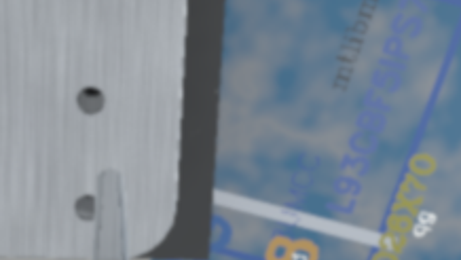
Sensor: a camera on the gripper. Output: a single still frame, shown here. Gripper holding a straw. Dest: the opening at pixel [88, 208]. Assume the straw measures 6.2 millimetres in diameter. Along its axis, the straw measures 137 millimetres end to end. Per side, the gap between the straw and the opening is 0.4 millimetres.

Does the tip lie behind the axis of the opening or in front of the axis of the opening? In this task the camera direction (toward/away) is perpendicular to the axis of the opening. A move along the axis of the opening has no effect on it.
In front
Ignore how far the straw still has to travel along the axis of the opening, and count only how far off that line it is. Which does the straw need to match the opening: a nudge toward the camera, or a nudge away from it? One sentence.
It needs a nudge away from the camera.
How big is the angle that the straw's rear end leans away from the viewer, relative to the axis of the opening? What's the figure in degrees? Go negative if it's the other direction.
-1.7
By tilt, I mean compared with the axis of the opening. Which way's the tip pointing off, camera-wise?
Away from the camera.
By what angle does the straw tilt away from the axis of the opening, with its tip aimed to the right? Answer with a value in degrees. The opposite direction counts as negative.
-0.1
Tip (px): [110, 182]
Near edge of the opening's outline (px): [88, 194]
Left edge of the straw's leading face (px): [96, 181]
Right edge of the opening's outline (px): [102, 208]
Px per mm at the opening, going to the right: 4.0
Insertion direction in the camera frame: [-0.01, -0.27, 0.96]
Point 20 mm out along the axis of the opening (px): [85, 239]
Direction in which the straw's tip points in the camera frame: [-0.01, -0.24, 0.97]
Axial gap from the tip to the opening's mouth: 26.3 mm
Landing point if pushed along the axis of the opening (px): [110, 145]
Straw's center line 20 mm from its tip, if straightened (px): [110, 216]
